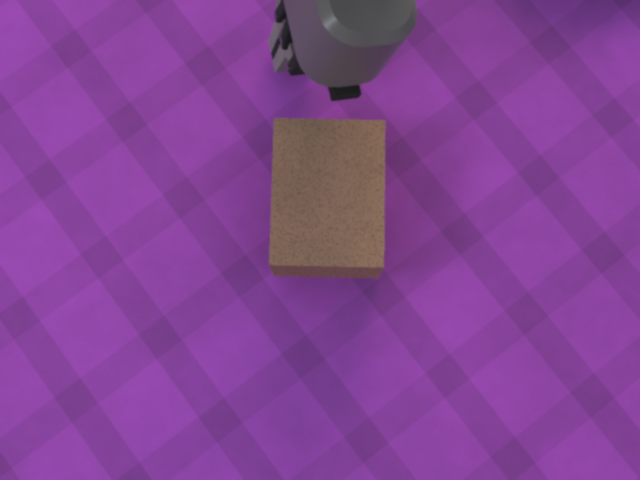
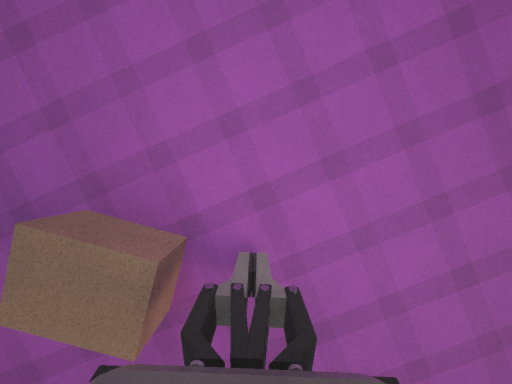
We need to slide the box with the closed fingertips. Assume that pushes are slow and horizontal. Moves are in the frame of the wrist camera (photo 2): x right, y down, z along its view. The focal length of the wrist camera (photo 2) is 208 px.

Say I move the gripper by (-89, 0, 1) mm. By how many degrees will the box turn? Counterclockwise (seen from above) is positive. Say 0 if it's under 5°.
0
